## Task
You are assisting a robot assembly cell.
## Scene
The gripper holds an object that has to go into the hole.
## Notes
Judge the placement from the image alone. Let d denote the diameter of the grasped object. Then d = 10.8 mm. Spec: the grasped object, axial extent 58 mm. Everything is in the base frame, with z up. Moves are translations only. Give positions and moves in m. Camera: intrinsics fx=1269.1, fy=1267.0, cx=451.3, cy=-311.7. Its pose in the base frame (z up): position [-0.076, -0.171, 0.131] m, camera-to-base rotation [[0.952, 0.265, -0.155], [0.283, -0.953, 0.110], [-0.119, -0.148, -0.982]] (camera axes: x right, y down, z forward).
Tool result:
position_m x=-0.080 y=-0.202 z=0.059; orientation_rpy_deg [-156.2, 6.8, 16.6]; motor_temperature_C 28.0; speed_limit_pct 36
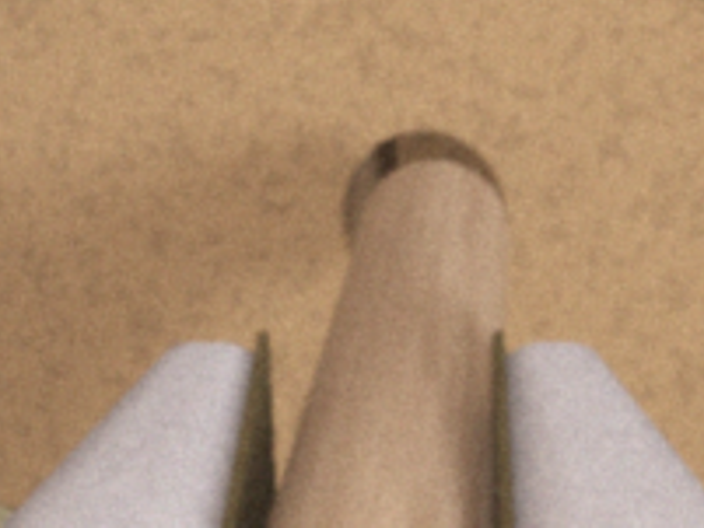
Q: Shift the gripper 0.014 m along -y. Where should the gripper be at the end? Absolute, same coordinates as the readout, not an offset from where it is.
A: x=-0.080 y=-0.216 z=0.059
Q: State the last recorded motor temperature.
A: 28.0 C
